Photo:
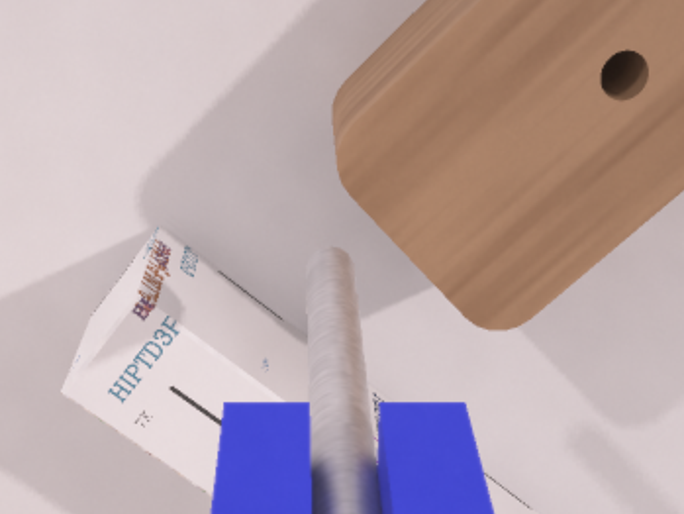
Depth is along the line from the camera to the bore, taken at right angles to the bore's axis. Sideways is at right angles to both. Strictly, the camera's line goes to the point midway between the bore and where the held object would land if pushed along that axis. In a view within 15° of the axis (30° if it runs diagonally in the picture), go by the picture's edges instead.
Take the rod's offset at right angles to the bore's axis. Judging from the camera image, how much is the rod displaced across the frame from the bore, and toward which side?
42 mm toward the left
